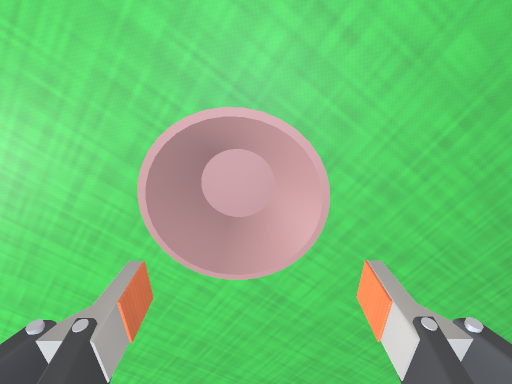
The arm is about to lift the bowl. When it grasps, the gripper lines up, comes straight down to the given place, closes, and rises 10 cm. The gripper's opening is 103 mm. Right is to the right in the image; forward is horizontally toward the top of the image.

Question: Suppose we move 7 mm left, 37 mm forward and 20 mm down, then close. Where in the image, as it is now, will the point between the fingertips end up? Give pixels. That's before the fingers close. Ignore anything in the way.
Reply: (240, 194)

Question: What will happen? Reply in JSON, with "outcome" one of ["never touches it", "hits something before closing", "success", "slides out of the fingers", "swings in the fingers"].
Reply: {"outcome": "success"}

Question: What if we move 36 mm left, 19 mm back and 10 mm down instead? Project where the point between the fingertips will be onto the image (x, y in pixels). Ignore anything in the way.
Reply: (190, 292)

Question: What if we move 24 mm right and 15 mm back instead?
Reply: (302, 301)
